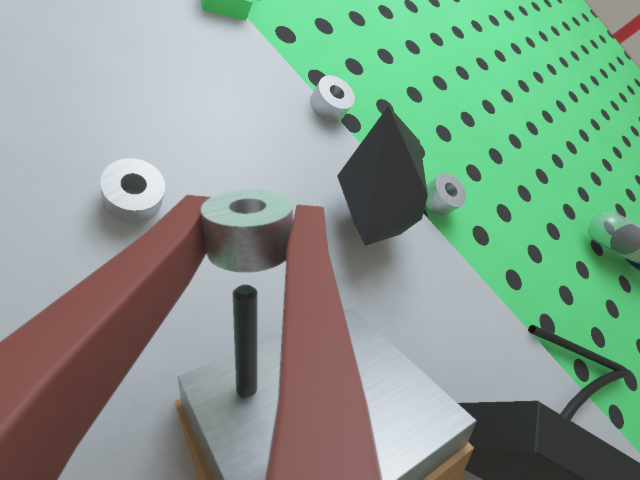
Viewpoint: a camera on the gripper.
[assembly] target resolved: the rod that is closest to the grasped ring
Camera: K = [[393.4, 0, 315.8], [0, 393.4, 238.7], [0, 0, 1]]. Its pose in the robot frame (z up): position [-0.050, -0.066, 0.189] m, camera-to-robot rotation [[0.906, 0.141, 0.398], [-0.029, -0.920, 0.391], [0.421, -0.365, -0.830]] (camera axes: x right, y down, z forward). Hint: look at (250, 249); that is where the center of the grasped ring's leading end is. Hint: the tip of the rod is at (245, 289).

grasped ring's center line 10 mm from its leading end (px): (248, 220)
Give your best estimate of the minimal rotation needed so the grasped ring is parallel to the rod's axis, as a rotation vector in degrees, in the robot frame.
[1, 2, -1]
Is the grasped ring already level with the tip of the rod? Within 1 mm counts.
no
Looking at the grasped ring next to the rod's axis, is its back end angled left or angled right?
left
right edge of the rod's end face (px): (253, 288)
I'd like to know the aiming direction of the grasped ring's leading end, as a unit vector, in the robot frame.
[0.29, -0.62, -0.73]
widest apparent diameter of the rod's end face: 16 px
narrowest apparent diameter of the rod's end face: 10 px
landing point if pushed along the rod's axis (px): (250, 289)
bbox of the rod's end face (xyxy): [236, 284, 253, 294]
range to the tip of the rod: 13.4 cm
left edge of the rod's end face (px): (236, 289)
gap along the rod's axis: 15.6 mm
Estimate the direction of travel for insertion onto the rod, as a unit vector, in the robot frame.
[0.25, -0.61, -0.75]
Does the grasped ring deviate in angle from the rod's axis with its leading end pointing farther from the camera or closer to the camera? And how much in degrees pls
closer, 1 degree
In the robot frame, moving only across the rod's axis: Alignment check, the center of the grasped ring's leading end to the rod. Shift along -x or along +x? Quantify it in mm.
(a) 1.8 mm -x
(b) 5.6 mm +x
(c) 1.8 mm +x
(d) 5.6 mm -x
a
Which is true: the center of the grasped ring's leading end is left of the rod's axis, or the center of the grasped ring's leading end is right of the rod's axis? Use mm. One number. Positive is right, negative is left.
+1.9
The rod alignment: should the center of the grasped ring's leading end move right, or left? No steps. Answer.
left
